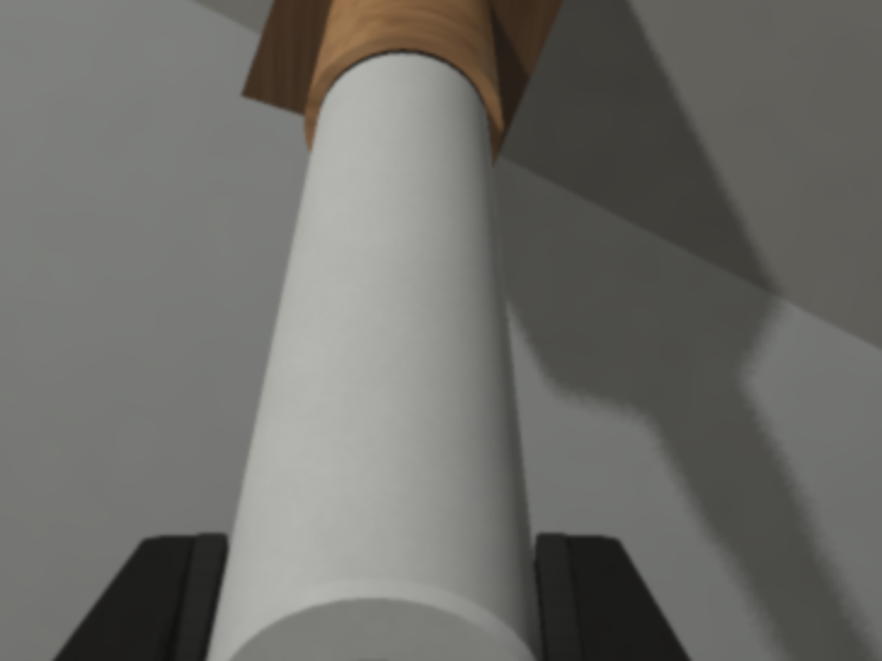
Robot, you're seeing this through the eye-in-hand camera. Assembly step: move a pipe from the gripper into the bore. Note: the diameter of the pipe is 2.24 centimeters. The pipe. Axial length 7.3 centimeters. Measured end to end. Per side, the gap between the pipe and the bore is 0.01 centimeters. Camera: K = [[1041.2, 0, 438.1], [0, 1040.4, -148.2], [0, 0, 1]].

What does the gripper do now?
It's lined up and straight, so slide it straight in.
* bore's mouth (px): (403, 127)
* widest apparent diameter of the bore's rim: 171 px
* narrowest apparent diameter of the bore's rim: 152 px
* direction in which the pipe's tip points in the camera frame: [-0.01, -0.26, 0.97]
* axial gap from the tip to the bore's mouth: 1.4 mm
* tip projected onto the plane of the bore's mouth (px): (403, 126)
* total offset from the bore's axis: 0.1 mm
